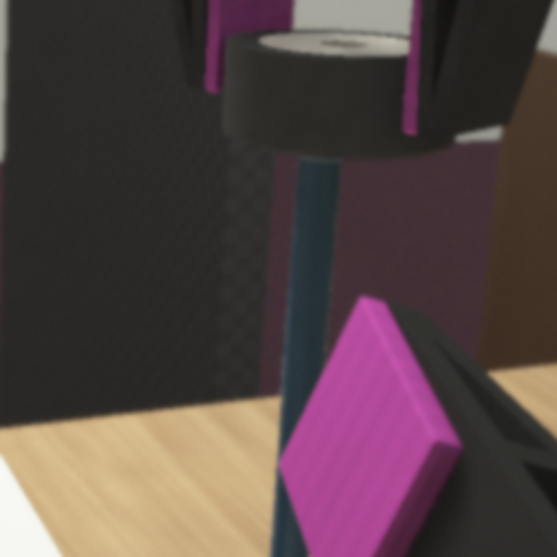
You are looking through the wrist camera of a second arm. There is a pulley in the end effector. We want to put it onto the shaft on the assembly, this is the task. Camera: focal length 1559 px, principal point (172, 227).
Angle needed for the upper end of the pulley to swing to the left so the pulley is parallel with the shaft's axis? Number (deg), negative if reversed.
-1
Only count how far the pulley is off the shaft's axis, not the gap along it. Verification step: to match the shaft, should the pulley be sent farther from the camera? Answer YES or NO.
YES
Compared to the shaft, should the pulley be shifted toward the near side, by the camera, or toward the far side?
Toward the far side, 2 mm.
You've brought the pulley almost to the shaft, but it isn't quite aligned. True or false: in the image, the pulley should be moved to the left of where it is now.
True
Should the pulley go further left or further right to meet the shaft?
left
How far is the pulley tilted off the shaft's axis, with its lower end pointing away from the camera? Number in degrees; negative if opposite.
-1
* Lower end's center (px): (338, 137)
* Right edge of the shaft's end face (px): (341, 159)
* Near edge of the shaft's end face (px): (319, 162)
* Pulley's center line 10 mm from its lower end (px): (342, 62)
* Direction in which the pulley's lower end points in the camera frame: [-0.03, 0.97, 0.24]
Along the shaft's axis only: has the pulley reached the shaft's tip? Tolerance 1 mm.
No
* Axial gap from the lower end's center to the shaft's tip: 3 mm
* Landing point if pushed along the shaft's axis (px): (336, 163)
